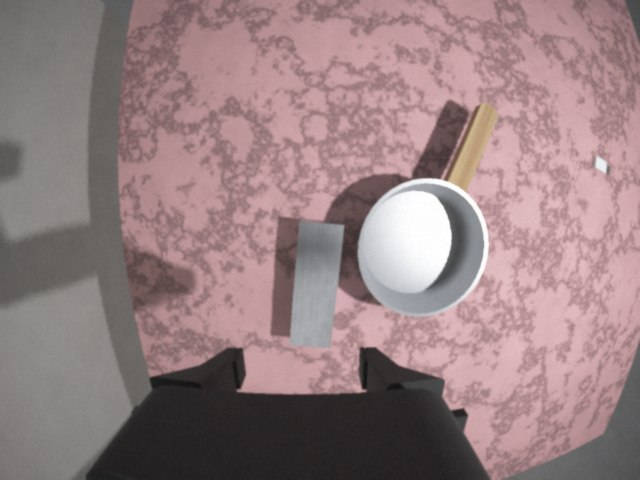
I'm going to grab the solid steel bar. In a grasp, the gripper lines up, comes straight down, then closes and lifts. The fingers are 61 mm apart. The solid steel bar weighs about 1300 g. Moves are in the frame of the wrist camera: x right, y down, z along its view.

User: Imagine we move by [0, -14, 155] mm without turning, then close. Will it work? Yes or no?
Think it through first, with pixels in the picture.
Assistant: Open fingertips: [279, 290] and [340, 289]
Their height above the table: 20 mm
Way in: clear.
The fingers overlap it by 10 mm from their tips.
Width at the pads: 43 mm
Once gripped, the pads press on it about 5° from head-on.
Weight: about 1300 g
Center of mass: [315, 284], 5 mm horizontally from the middle of where it's gripped
The pads can hold that.
Answer: Yes

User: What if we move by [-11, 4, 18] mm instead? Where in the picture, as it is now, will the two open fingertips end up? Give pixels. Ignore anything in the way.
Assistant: [234, 355] and [336, 356]

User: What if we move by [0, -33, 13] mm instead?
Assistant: [246, 297] and [356, 296]
